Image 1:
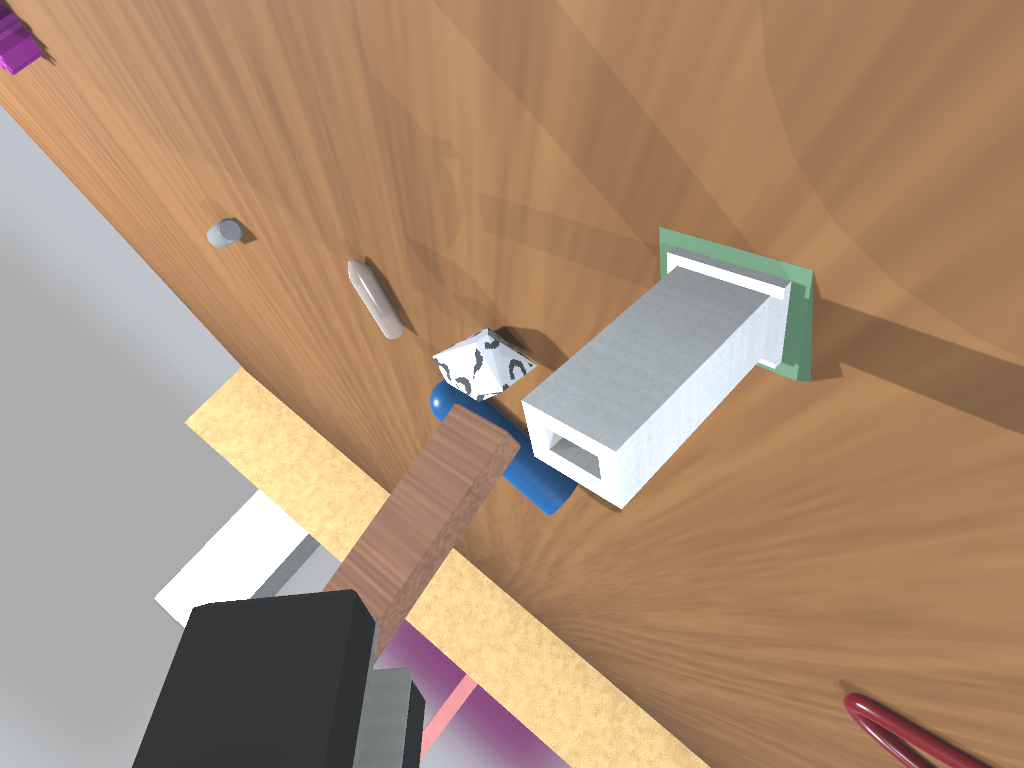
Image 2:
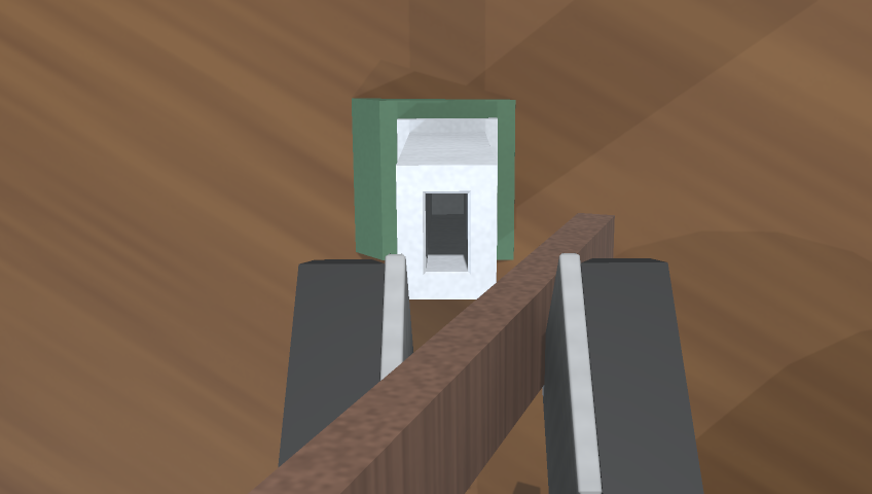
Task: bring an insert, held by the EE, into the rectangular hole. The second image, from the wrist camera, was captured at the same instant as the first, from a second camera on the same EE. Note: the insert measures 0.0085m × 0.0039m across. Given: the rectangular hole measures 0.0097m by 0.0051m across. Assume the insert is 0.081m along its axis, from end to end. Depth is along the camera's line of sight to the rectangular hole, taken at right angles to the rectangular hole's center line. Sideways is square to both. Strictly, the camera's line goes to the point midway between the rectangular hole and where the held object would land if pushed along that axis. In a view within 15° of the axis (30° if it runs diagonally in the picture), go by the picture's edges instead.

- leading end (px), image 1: x=488, y=423
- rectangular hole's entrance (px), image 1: x=571, y=454
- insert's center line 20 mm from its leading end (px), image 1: x=385, y=571
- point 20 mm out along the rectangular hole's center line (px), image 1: x=468, y=553
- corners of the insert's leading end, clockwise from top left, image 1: x=455, y=402, x=507, y=431, x=522, y=445, x=471, y=416
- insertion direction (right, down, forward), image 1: [0.68, -0.58, 0.45]
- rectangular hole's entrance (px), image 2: x=446, y=233
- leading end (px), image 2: x=595, y=251
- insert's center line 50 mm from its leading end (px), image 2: x=412, y=451
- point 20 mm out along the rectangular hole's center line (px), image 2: x=446, y=275
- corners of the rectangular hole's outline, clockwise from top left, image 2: x=425, y=194, x=468, y=193, x=468, y=272, x=426, y=272
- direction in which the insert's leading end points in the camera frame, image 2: [0.37, -0.23, 0.90]
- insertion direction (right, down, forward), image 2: [0.02, -0.22, 0.97]
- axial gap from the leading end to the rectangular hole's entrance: 11.5 mm
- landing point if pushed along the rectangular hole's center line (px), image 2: x=581, y=229
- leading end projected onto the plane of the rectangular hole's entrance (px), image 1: x=553, y=367
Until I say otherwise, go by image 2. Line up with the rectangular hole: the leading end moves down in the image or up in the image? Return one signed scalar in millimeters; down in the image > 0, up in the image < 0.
0.5
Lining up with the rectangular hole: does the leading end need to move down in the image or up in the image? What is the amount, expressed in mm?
down, 0.5 mm
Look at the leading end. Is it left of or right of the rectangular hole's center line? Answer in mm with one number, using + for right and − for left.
16.2
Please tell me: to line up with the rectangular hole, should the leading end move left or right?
left
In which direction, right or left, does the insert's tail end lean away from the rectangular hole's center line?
left
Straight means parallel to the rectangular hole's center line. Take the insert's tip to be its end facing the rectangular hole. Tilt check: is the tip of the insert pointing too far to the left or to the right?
right
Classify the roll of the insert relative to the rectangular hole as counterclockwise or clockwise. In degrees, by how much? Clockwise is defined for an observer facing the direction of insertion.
0 degrees
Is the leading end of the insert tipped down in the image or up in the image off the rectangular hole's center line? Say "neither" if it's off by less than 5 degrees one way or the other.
neither
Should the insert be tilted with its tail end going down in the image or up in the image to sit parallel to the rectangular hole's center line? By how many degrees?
up, 1 degree
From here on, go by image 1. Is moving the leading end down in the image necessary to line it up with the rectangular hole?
yes
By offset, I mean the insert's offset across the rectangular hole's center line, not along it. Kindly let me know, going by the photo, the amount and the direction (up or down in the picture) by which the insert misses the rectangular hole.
Up, 9.9 mm
